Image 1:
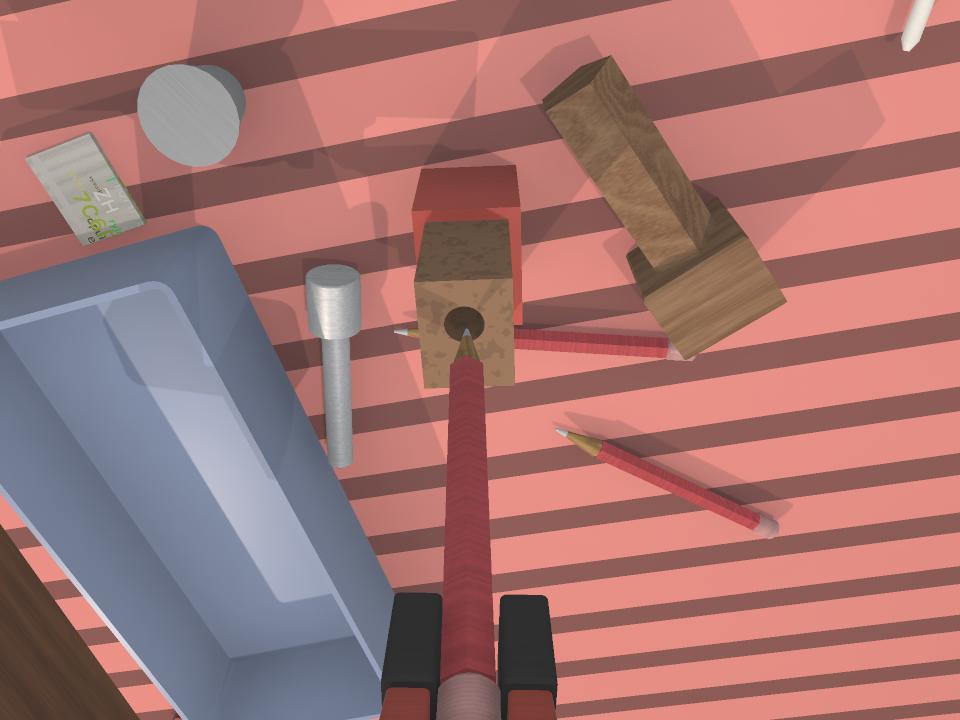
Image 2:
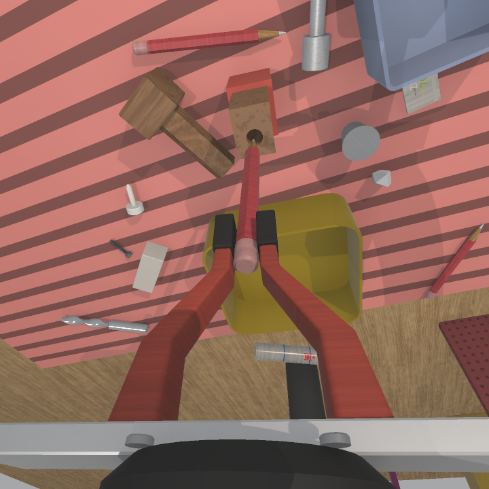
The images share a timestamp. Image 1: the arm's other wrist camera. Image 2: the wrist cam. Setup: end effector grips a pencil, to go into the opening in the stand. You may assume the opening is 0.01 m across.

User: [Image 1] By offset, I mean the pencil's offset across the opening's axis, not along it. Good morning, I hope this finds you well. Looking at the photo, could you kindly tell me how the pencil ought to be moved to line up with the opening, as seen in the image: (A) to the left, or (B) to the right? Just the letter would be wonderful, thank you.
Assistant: A
